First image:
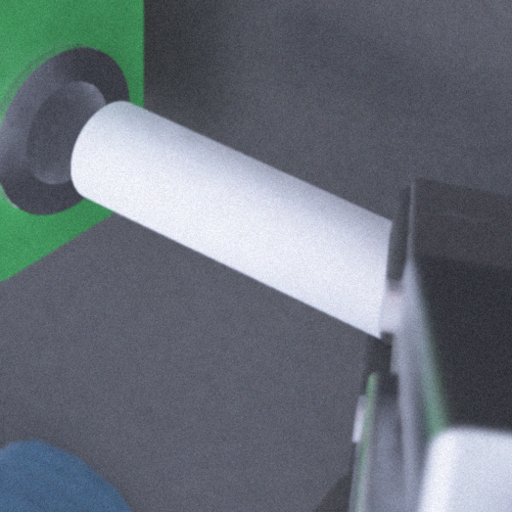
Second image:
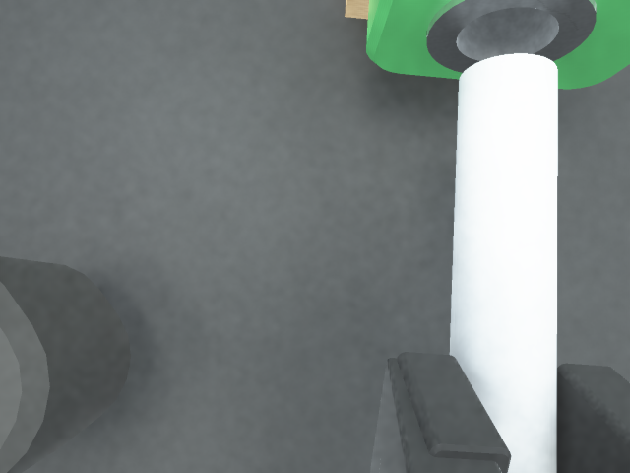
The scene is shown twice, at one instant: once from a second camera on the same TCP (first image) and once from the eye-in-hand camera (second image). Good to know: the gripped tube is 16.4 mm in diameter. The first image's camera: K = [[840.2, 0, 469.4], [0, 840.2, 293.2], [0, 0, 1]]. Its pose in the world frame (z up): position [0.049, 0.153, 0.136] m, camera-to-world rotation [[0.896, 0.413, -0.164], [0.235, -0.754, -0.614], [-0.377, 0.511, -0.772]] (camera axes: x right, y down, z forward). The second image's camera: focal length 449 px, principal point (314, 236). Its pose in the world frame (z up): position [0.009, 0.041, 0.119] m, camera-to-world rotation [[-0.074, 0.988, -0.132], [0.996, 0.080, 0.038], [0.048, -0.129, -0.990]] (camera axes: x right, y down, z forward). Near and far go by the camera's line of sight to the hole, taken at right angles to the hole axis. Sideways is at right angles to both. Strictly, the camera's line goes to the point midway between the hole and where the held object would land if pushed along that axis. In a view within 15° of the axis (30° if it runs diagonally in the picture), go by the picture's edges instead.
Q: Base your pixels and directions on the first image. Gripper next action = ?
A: It's lined up and straight, so guide it straight in.
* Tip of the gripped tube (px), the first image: (110, 150)
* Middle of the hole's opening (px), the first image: (69, 133)
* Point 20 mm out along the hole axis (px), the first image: (174, 183)
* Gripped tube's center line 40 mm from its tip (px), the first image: (331, 254)
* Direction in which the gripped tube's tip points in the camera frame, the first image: [-0.90, -0.41, 0.16]
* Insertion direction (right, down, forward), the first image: [-0.90, -0.41, 0.16]
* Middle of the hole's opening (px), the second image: (505, 37)
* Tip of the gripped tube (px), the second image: (506, 78)
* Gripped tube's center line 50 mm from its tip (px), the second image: (500, 362)
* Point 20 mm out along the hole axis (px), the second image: (503, 142)
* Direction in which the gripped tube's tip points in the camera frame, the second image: [0.07, -0.99, 0.13]
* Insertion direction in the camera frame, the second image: [0.07, -0.99, 0.13]
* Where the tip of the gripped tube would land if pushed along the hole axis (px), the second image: (507, 37)
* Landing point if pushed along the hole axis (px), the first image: (69, 131)
